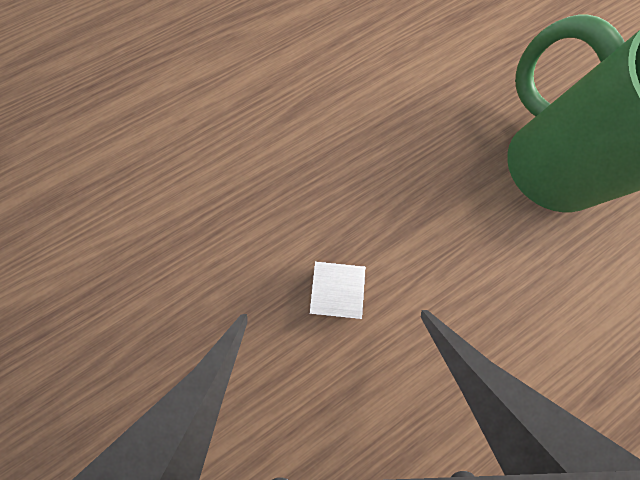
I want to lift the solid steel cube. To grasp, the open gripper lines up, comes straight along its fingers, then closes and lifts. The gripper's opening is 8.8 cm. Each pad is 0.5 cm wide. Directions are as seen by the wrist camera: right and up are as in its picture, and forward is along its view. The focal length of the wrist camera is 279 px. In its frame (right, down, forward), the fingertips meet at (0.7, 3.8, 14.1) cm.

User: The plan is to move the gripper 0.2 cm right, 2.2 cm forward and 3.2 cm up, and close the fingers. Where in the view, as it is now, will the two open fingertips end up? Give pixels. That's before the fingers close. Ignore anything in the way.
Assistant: (260, 252) and (411, 249)

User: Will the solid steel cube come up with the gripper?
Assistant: No

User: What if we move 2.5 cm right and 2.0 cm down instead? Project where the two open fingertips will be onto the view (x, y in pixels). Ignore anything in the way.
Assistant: (296, 357) and (469, 353)

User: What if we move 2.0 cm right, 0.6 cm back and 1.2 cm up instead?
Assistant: (285, 296) and (466, 293)
